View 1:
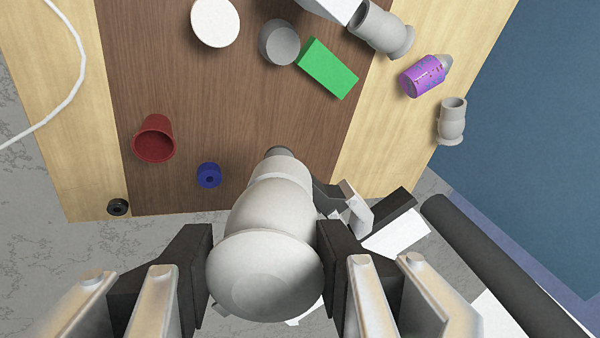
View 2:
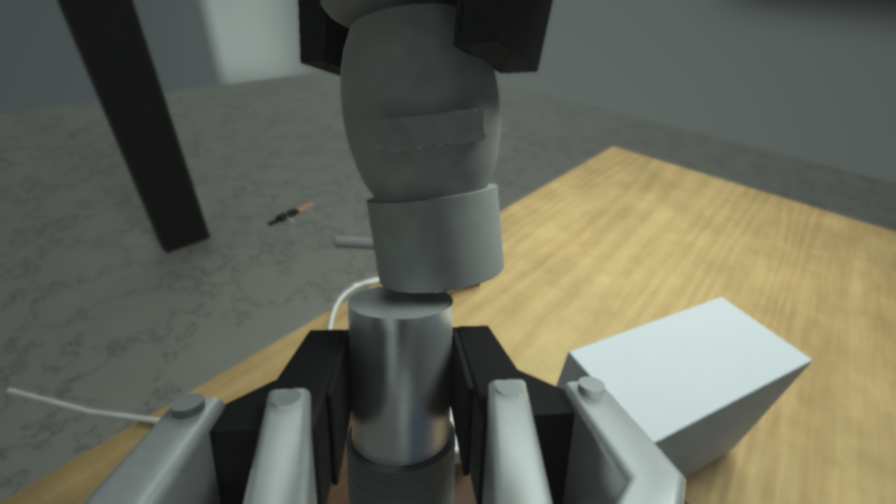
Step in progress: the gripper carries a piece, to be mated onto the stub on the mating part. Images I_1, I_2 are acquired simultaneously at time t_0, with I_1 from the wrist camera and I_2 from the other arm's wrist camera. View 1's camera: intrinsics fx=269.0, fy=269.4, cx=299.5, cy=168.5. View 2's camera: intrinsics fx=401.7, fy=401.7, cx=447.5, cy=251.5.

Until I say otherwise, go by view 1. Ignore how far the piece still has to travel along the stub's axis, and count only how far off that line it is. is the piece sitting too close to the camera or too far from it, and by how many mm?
too close to the camera, 15.6 mm
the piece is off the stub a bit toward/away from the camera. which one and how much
toward, 15.6 mm
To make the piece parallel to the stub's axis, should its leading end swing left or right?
Left
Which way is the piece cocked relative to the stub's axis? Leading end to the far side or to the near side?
Near side
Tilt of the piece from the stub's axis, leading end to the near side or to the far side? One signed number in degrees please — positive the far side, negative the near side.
-6
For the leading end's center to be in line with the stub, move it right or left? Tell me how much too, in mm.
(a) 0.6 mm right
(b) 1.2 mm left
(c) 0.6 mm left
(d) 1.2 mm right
b
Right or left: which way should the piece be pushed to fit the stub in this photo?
It should be pushed to the left.
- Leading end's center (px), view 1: [281, 183]
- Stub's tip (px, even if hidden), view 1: [279, 205]
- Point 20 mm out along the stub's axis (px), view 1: [280, 223]
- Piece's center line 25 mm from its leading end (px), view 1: [277, 208]
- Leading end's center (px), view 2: [441, 271]
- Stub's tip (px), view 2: [401, 299]
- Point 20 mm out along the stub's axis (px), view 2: [400, 215]
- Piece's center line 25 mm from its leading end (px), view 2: [429, 176]
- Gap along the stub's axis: 3.8 mm
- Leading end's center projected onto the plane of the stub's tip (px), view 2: [441, 285]
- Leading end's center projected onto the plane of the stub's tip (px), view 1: [281, 180]
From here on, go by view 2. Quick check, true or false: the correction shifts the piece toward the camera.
True
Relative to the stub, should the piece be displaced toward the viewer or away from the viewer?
Toward the viewer
